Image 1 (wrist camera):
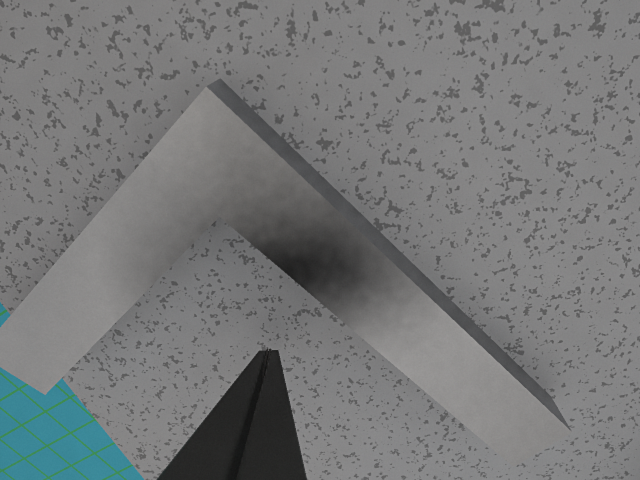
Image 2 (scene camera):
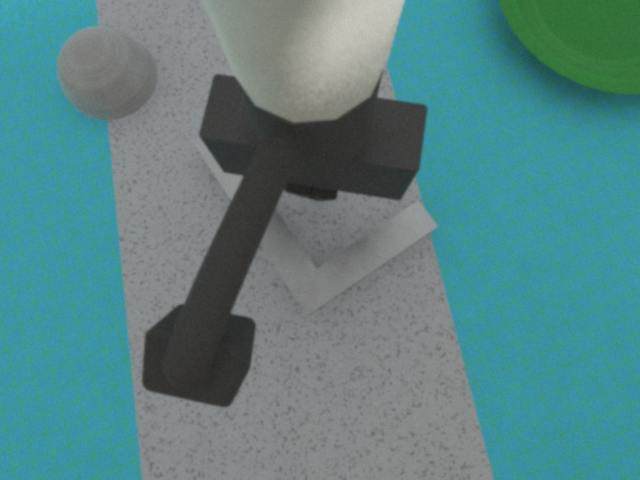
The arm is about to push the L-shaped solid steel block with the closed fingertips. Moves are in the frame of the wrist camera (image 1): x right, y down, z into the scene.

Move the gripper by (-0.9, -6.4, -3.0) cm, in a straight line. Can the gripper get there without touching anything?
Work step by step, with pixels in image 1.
Path of the gripper's tip: (269, 359) to (221, 130)
Height above the table: 0.6 cm to 0.6 cm
After 3.7 cm, a finger hits the L-shaped solid steel block at (257, 247).
Answer: No.

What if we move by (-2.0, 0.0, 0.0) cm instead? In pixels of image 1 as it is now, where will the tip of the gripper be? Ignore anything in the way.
(204, 359)

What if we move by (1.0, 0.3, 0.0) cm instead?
(301, 369)
